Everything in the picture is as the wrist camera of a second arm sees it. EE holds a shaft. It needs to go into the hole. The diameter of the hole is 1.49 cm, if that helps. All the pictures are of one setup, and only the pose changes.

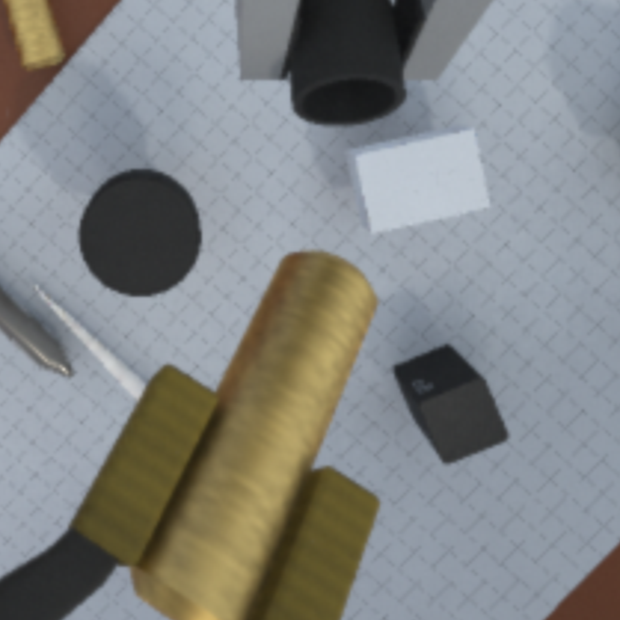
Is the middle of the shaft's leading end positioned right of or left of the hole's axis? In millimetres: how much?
5.1 mm left
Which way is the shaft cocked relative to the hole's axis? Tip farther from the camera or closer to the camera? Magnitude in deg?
17 degrees farther

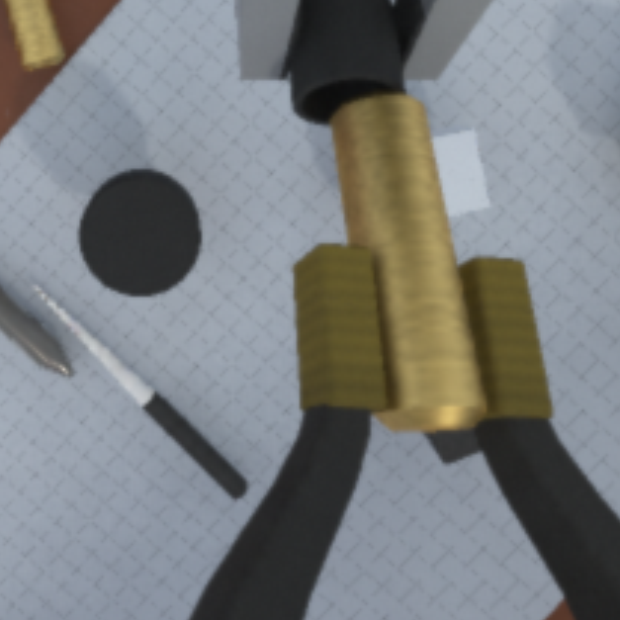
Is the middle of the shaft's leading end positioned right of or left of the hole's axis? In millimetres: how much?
4.1 mm right
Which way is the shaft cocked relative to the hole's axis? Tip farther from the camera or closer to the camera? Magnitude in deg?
1 degree closer

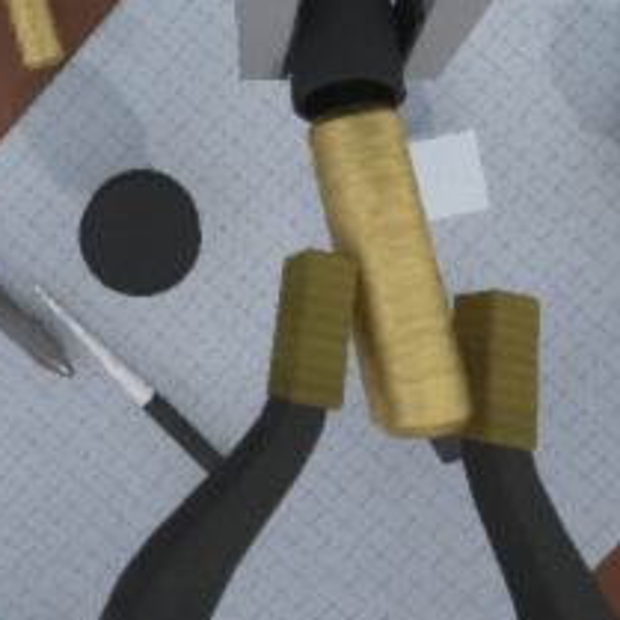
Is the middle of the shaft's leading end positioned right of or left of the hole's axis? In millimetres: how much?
0.0 mm
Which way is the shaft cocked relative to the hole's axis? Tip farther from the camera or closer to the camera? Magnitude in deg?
16 degrees closer
